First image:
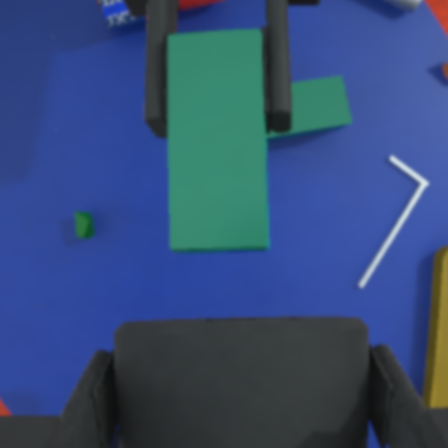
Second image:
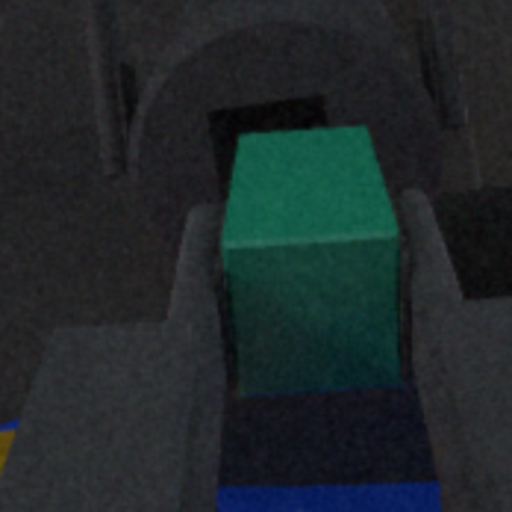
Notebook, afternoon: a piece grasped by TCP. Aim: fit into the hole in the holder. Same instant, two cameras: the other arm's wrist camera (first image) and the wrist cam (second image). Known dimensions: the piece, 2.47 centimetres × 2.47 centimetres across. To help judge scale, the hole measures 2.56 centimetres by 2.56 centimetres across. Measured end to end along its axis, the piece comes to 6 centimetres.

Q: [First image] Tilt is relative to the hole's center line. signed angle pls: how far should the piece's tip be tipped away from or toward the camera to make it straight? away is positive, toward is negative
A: -4°

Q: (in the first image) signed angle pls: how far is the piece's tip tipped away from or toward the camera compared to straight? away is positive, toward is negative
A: +4°

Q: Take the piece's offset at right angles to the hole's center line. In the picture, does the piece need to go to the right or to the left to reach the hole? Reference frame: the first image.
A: It needs to go to the right.

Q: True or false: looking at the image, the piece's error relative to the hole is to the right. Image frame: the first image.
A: False
